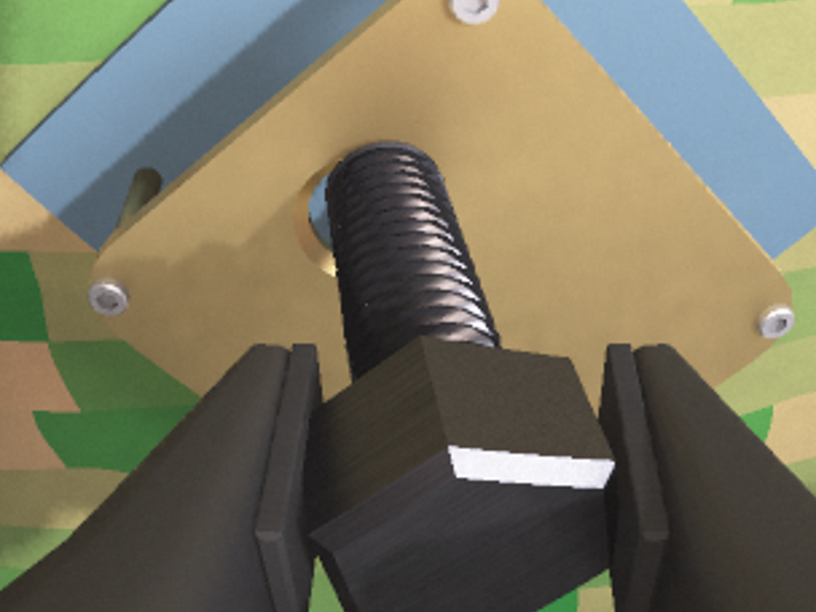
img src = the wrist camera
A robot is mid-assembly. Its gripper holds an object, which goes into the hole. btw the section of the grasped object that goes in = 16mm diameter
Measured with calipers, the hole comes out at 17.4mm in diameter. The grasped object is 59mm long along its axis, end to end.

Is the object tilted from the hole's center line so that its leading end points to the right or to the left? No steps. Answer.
Left

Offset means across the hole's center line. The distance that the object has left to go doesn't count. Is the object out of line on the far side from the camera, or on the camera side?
On the camera side, 5.7 mm.

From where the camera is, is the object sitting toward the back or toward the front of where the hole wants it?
front
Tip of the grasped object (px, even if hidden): [384, 189]
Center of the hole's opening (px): [372, 221]
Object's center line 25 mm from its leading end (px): [413, 311]
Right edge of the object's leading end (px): [439, 184]

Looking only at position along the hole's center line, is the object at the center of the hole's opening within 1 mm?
Yes
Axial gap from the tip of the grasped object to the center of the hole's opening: 0.9 mm
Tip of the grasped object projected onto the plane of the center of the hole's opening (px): [384, 186]
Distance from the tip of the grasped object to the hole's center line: 5.9 mm
